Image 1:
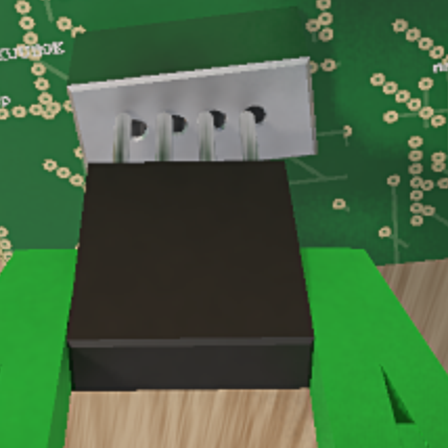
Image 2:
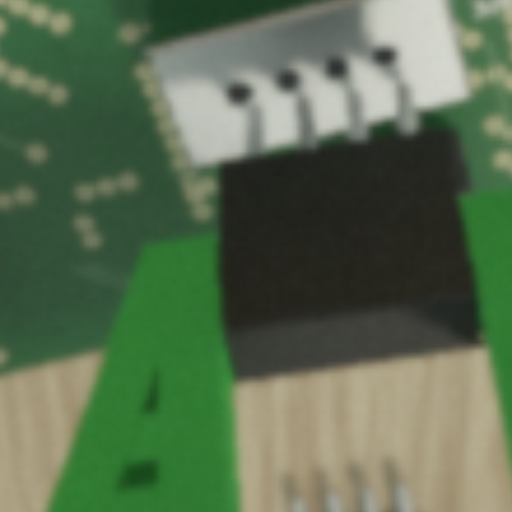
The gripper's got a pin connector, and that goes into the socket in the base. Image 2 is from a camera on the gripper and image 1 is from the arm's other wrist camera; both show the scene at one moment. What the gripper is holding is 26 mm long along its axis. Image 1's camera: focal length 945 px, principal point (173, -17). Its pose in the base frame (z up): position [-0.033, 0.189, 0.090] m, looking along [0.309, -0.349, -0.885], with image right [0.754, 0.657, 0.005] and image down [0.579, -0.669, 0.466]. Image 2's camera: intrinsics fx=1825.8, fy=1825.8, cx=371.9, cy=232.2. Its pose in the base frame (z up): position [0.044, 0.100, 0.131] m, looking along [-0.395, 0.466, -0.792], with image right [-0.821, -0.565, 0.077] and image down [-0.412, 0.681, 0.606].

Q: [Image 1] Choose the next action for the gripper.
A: Roll the pin connector 7° counterclockwise, as seen from its rear end. Move the pin connector 0.9 mm right and 1.4 mm farther from the camera. Then slide it straight in.
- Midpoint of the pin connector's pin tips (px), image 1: (184, 118)
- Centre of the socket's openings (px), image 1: (194, 123)
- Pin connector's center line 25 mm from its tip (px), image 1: (190, 357)
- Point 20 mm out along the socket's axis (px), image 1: (202, 298)
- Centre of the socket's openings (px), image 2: (312, 76)
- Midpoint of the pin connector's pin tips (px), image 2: (328, 99)
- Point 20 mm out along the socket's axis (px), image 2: (328, 252)
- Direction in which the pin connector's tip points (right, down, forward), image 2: [-0.08, -0.61, 0.79]
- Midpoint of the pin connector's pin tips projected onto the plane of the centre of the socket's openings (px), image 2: (327, 90)
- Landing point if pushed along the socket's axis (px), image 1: (184, 110)
